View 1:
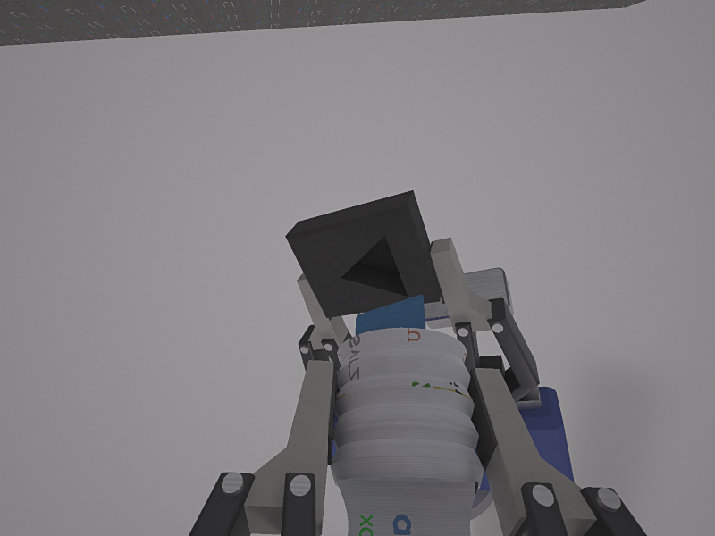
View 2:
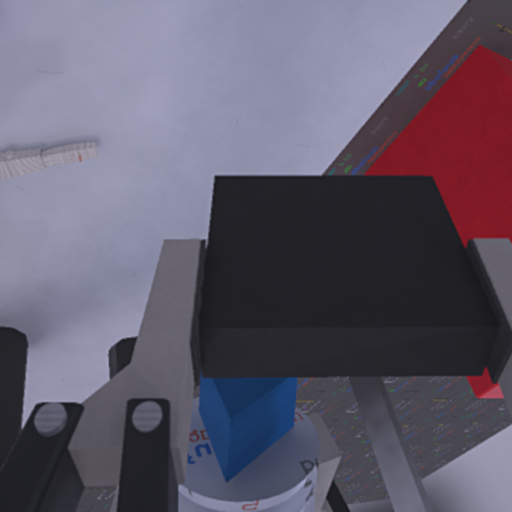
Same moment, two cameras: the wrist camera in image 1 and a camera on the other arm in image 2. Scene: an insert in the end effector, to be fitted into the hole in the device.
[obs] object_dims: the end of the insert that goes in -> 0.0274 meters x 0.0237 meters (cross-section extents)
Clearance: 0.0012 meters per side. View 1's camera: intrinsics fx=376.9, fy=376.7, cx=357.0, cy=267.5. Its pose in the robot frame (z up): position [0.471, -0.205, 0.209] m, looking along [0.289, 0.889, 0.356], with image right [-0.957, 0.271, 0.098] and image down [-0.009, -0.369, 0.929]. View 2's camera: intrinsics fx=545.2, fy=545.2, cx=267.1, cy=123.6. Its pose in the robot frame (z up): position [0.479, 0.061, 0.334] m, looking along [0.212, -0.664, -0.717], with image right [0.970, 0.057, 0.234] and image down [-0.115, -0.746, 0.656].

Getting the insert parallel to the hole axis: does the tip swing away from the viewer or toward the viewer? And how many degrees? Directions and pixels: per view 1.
19 deg away
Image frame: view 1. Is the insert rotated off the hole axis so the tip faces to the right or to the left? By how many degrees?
16 deg left
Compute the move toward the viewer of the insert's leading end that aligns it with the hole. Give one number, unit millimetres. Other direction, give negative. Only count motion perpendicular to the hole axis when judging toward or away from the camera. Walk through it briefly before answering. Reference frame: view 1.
View 1: tip at [399, 313], hole at [377, 270]
View 2: tip at [243, 381], hole at [300, 297]
Let g be the gap along the axis, d the offset away from view 1's camera, and s the offset to the right in view 1
s ≈ 13.5 mm
In view 1 it looks 11.6 mm out along the axis: 0.57 g + 0.82 d - 0.06 s = 11.6
In view 2 it looks -13.3 mm across the axis (right is positive): 0.65 d - 0.76 s = -13.3
Solving: g = 28.5 mm, d = -4.7 mm
So: -4.7
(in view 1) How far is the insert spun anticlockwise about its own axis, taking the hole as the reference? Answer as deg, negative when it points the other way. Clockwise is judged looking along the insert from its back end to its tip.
-19
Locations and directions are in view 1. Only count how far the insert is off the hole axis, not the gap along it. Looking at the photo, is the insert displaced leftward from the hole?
No
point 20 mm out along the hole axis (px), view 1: [366, 297]
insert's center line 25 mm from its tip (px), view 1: [401, 381]
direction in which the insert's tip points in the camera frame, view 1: [0.03, -0.81, 0.59]
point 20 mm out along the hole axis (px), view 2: [296, 349]
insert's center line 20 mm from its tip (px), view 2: [238, 450]
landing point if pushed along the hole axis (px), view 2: [242, 309]
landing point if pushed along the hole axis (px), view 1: [410, 271]
